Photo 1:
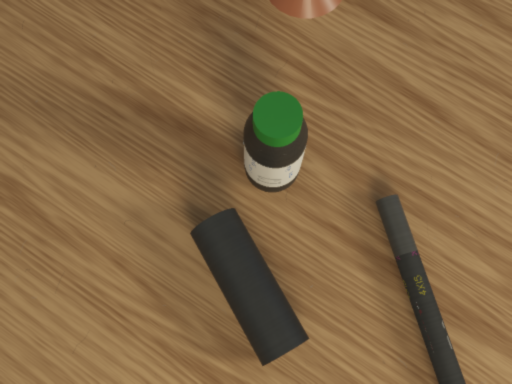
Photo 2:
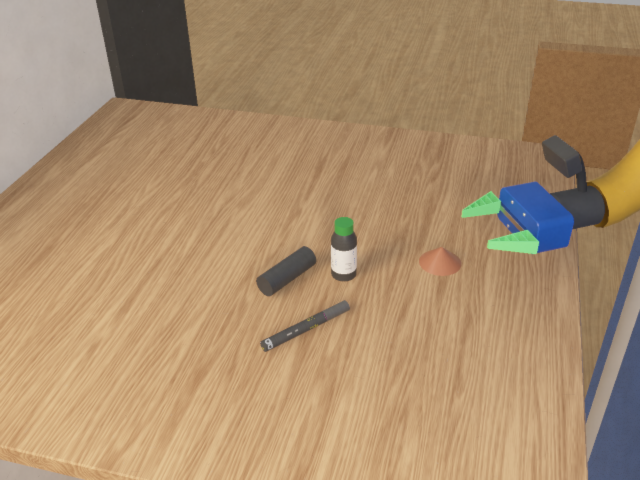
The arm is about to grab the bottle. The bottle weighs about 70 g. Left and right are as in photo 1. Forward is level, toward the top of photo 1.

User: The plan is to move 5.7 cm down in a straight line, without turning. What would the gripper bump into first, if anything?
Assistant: Nothing
